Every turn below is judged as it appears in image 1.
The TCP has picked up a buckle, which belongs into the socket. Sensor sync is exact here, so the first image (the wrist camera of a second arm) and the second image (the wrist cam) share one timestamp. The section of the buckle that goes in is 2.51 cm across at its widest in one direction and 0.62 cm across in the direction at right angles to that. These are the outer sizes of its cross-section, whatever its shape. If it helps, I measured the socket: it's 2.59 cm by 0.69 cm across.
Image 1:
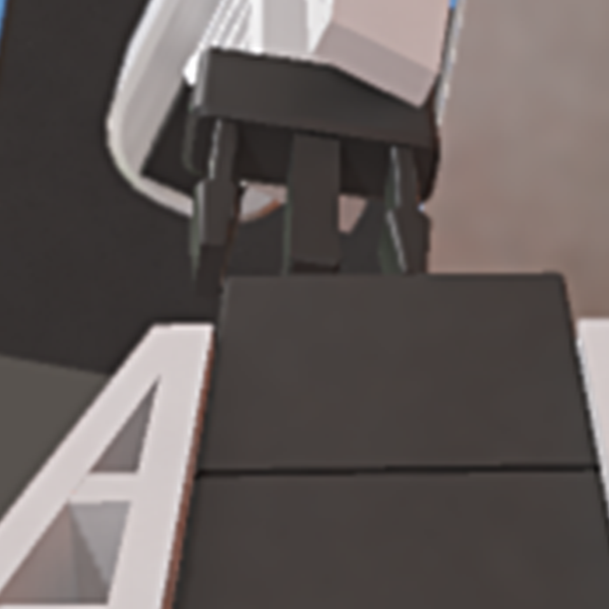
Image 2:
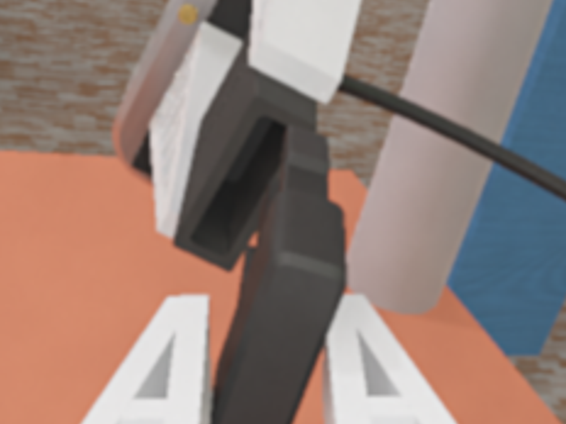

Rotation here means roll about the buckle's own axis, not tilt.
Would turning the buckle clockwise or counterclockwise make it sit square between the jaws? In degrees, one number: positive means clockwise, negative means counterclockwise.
18

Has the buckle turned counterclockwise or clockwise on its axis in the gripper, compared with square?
Counterclockwise
